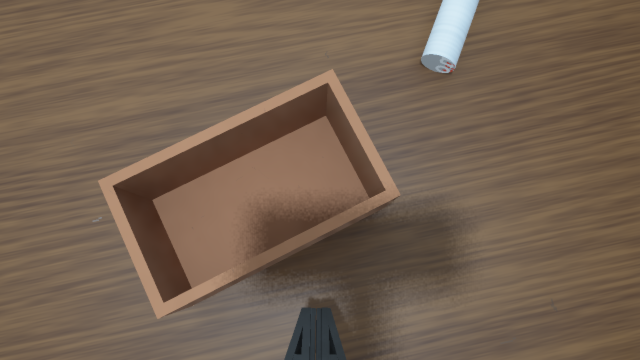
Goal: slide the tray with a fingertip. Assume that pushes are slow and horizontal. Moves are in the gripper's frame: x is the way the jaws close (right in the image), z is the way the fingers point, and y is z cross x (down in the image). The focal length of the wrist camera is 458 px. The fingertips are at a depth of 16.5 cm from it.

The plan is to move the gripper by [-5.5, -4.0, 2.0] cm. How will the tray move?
It slides, and turns clockwise by about 40° (seen from above).
